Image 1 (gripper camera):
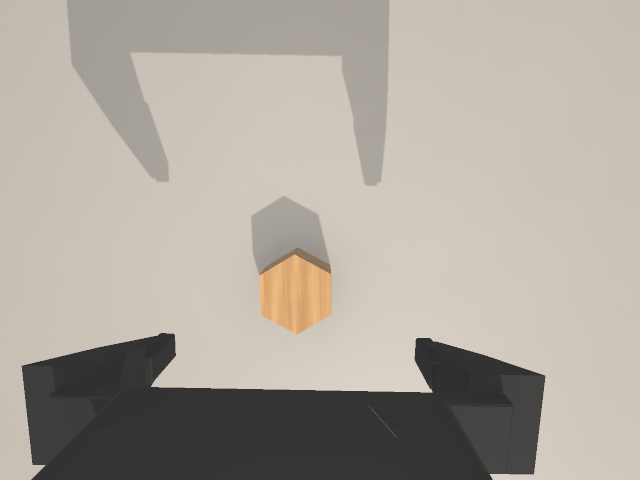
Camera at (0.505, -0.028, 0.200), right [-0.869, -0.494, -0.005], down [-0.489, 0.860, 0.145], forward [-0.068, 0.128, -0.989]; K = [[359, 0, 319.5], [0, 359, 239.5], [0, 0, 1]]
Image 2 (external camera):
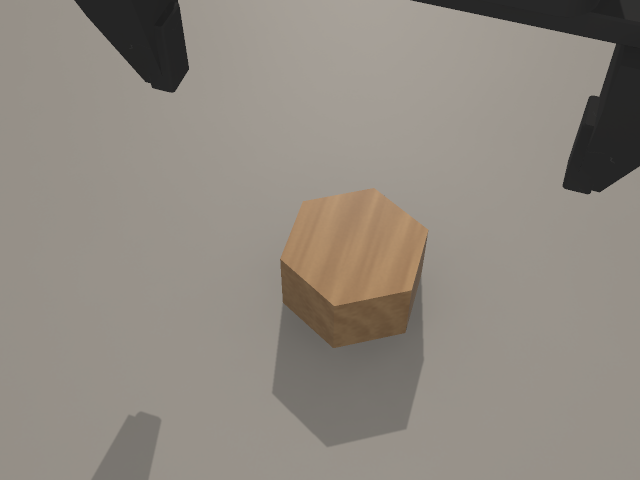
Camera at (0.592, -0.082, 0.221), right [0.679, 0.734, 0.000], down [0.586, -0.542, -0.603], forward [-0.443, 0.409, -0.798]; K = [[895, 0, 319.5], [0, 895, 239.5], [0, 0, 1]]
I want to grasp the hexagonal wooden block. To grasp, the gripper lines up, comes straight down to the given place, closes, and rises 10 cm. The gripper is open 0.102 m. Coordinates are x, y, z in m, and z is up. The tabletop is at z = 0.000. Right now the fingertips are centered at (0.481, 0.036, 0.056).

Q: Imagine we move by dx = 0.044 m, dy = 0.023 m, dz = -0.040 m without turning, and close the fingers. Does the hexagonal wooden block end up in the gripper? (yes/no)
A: no

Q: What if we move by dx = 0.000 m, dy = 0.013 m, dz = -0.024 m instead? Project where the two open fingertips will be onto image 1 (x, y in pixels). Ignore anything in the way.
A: (184, 344) and (389, 348)
